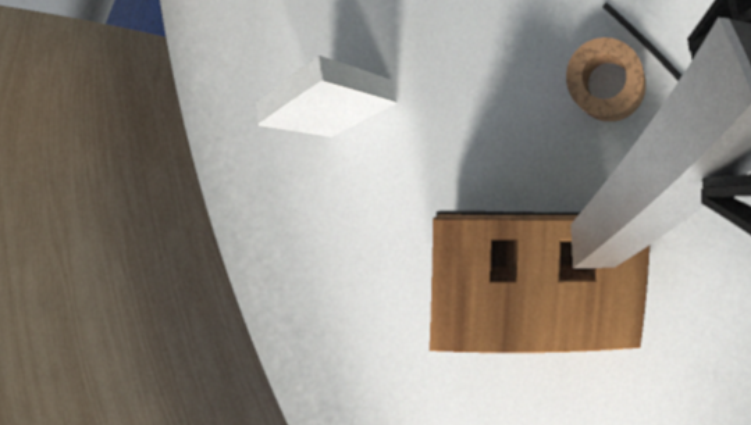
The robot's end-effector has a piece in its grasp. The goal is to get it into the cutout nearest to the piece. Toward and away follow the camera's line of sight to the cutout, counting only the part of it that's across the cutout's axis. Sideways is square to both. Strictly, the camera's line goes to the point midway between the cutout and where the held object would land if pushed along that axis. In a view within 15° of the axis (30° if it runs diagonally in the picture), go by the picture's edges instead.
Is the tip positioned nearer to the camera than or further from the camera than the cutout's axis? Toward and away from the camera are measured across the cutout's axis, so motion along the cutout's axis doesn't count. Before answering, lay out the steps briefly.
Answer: Tip at [591, 246], cutout at [579, 260]
Gap along the axis ≈ 22.8 mm
Pushed straight in, it lands at [574, 240]
Its miss has a component of 11.9 px nearer to the camera
Scale that way ≈ 2.45 px/mm
Offset = 11.9 / 2.45 = 4.9 mm
Answer: Nearer
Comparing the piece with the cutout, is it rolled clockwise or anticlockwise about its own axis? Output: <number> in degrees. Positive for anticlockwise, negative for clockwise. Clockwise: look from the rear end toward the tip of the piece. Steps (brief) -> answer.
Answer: Across its tip, its midline runs from [590, 228] to [593, 265]
Matched to the cutout, that would run from [590, 228] to [593, 265]
So it's rolled about 0°
Answer: 0
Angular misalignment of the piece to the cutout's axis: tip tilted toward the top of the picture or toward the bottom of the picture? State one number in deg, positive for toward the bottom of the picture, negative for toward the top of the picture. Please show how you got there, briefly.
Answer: Tip at [591, 246]
50 mm back along its center line: [658, 185]
If it were straight, that would be at [656, 269]
The difference has a component of 79.1 px toward the top of the picture
At about 4.59 px/mm, that's 79.1 / 4.59 = 17.2 mm
Its rear end leans asin(17.2 / 50) = 20° that way, so its tip points toward the bottom of the picture
Answer: 20
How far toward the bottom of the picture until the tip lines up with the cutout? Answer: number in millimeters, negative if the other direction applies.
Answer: 6.2
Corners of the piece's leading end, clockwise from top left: [572, 228], [607, 228], [610, 265], [575, 265]
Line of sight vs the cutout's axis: 17 deg
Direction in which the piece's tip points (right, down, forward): [0.15, 0.39, 0.91]
